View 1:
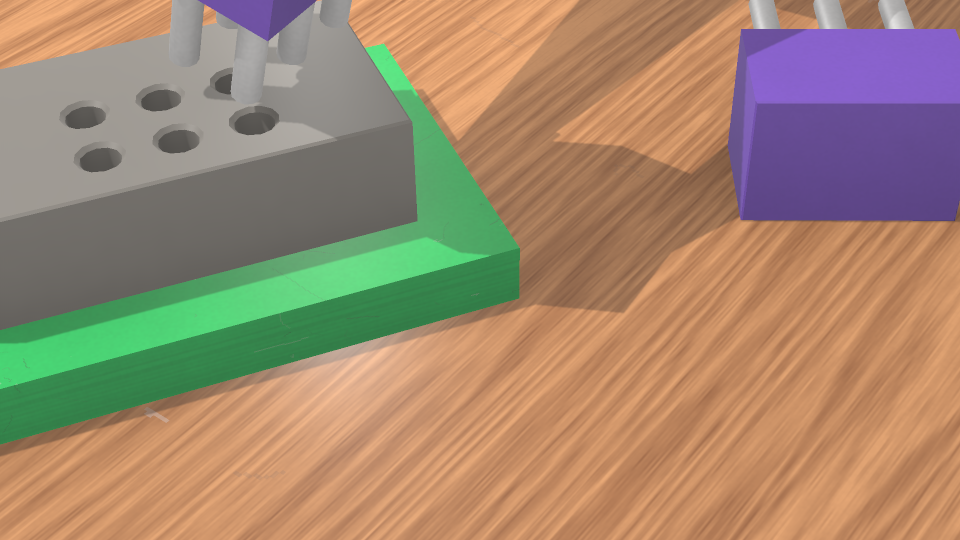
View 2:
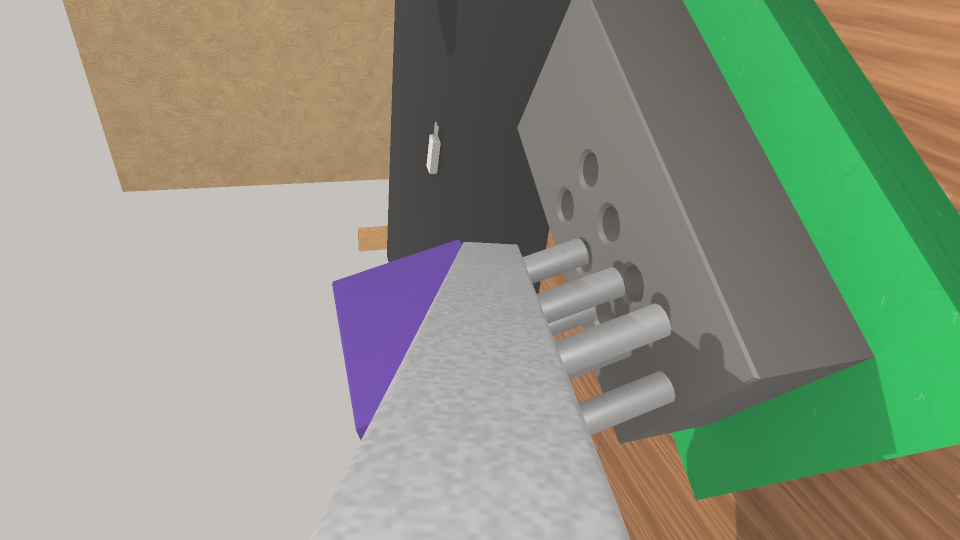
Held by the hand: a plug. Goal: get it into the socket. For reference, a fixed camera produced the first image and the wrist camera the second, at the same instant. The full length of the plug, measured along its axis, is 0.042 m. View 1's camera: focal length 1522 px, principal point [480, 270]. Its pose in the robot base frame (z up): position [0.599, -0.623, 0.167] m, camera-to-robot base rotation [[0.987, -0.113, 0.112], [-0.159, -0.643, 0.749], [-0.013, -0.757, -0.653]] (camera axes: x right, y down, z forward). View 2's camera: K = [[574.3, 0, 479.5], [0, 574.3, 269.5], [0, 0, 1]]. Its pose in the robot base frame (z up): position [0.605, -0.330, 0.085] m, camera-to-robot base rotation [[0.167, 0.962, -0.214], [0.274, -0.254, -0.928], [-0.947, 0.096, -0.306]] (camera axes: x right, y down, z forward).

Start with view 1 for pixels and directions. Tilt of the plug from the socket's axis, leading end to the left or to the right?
Left
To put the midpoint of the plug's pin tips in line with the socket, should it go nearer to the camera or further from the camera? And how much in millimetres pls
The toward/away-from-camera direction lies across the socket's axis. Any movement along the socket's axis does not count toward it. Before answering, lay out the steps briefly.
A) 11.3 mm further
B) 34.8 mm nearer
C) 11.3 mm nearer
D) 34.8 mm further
View 1: leading end at [260, 37], socket at [169, 117]
View 2: leading end at [620, 313], socket at [594, 241]
Let g be the gap along the axis, d the offset away from view 1's camera, and s the offset to the right in view 1
s ≈ 16.0 mm
In view 1 it looks 10.4 mm out along the axis: 0.83 g + 0.56 d - 0.02 s = 10.4
In view 2 it looks -3.1 mm out along the axis: 0.87 g - 0.47 d - 0.15 s = -3.1
Solving: g = 5.3 mm, d = 11.3 mm
So: C
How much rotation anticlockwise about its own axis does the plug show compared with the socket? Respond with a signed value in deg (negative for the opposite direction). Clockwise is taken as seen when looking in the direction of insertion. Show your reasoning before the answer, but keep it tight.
Across its leading end, its midline runs from [222, 14] to [299, 59]
Matched to the socket, that would run from [248, 5] to [274, 69]
So it's rolled about 38° anticlockwise
So: 38
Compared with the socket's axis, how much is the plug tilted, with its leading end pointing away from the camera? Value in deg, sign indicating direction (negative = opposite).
12
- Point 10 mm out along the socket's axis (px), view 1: [159, 62]
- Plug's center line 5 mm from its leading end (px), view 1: [263, 13]
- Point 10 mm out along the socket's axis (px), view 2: [545, 245]
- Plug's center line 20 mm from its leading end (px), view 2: [504, 356]
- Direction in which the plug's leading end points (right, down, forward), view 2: [0.93, -0.32, 0.16]
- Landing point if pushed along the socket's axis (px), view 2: [649, 309]
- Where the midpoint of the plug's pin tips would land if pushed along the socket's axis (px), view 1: [264, 64]
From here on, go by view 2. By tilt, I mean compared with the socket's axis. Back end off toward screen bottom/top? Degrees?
Toward screen bottom, 13°
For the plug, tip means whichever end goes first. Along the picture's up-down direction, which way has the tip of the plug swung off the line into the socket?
Upward
